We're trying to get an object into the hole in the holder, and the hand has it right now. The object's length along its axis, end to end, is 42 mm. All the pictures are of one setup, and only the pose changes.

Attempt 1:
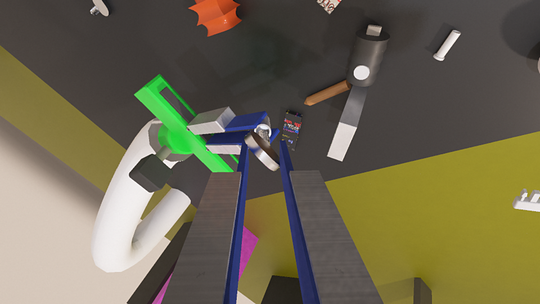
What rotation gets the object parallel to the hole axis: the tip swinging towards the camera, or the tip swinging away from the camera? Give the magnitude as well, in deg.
0 degrees
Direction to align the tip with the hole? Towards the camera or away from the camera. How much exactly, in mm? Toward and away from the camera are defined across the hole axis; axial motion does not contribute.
0.5 mm away
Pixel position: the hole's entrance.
[262, 132]
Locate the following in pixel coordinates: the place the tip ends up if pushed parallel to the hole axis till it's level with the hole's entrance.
[262, 131]
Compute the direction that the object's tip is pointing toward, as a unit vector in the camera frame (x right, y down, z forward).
[-0.03, -0.39, 0.92]

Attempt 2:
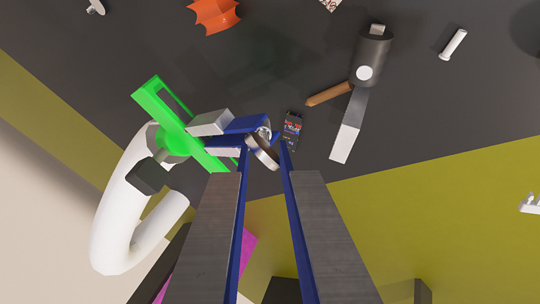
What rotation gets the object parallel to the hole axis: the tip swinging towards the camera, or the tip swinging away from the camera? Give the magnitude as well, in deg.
0 degrees
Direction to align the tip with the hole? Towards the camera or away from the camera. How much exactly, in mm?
0.0 mm
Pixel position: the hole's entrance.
[262, 134]
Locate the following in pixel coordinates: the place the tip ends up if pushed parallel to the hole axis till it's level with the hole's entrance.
[262, 134]
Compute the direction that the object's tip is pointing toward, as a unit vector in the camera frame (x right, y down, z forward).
[-0.03, -0.39, 0.92]

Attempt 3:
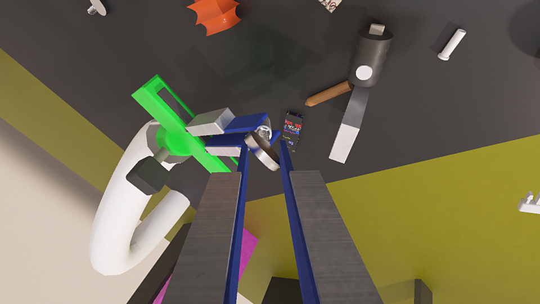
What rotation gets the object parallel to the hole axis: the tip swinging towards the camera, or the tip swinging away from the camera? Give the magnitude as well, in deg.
0 degrees
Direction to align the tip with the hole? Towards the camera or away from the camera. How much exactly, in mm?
0.3 mm towards
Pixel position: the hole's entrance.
[263, 134]
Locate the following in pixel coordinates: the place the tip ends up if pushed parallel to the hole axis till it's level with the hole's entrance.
[262, 134]
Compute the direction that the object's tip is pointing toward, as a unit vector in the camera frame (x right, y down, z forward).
[-0.03, -0.39, 0.92]

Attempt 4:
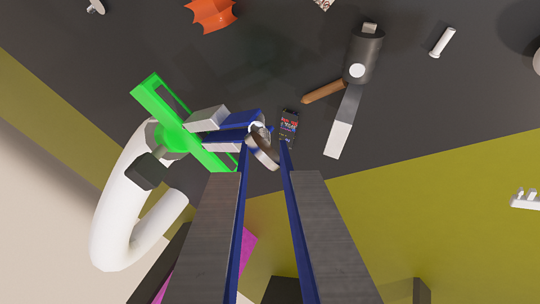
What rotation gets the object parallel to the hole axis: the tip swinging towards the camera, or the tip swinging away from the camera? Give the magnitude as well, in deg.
3 degrees away
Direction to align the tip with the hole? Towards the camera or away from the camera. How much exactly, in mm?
0.1 mm towards
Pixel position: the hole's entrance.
[256, 129]
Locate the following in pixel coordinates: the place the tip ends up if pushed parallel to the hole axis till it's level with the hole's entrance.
[263, 129]
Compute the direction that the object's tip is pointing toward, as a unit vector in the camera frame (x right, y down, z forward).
[-0.01, -0.44, 0.90]

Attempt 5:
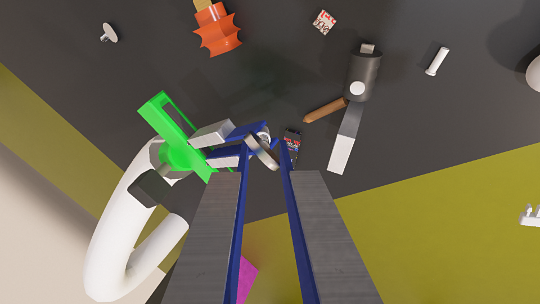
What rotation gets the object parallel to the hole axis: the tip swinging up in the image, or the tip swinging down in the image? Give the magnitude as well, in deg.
0 degrees
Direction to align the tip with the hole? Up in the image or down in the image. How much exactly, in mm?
2.3 mm down
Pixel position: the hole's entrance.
[262, 139]
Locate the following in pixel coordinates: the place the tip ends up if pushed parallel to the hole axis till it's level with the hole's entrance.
[262, 137]
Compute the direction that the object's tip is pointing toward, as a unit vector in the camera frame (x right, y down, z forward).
[-0.02, -0.28, 0.96]

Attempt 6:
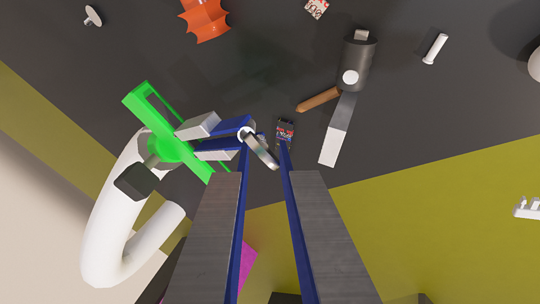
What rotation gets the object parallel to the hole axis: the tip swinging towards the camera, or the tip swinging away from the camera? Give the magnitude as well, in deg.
4 degrees towards
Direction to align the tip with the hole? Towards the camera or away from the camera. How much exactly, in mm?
2.4 mm towards
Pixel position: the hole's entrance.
[246, 135]
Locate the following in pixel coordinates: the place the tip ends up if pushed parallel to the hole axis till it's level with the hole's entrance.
[260, 139]
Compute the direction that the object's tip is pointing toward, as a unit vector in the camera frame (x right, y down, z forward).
[-0.08, -0.27, 0.96]

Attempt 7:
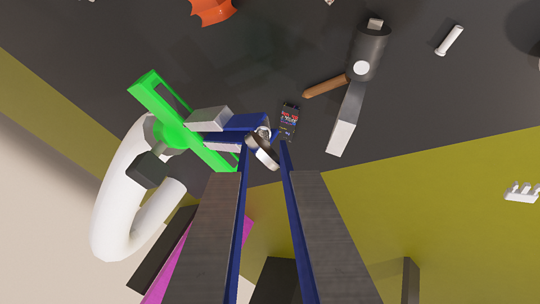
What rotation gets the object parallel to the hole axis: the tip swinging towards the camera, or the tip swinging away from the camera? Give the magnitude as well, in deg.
4 degrees towards
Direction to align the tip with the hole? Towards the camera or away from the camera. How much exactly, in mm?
1.4 mm away
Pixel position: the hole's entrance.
[262, 134]
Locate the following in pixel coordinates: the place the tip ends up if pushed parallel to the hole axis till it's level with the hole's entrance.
[262, 132]
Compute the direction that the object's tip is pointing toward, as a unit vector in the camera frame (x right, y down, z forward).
[-0.03, -0.39, 0.92]

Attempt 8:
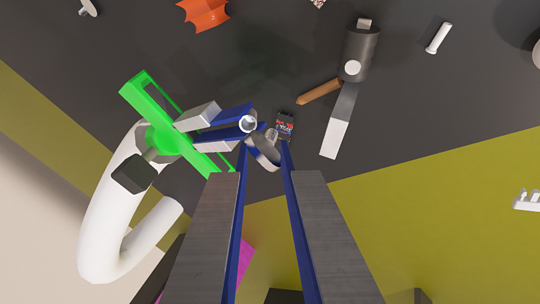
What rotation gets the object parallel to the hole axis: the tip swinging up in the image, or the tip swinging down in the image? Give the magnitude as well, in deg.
5 degrees down
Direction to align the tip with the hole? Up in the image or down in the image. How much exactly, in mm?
7.4 mm up
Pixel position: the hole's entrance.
[248, 124]
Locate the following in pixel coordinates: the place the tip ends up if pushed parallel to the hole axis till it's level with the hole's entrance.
[271, 133]
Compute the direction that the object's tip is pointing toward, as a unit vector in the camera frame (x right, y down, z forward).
[0.19, -0.42, 0.89]
